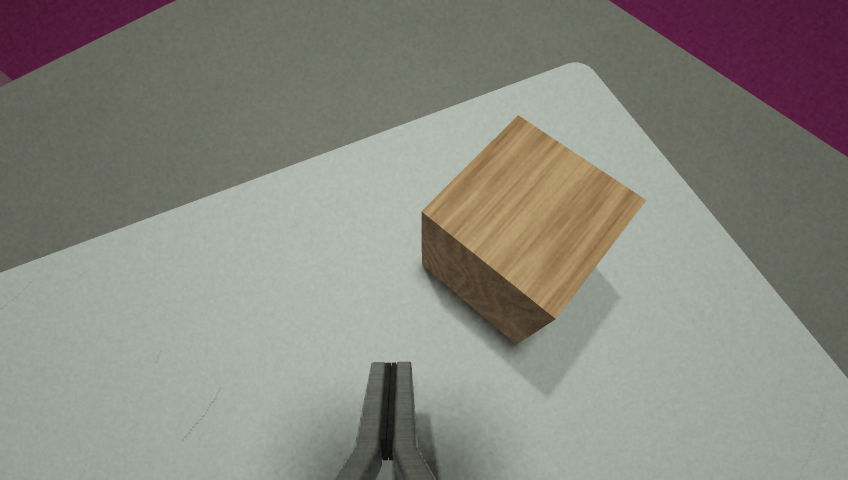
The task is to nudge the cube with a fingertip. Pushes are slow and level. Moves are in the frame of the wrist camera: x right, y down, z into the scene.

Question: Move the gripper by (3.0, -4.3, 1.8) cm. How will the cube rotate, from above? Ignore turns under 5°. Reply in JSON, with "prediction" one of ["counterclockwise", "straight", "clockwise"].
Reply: {"prediction": "clockwise"}

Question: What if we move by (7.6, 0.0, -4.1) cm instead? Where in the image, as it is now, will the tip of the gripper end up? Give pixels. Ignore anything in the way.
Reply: (706, 431)

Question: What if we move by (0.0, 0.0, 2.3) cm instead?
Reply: (396, 352)

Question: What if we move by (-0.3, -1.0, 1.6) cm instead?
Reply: (386, 331)

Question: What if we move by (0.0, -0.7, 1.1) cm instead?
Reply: (394, 342)

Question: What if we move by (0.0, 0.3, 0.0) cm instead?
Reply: (391, 382)
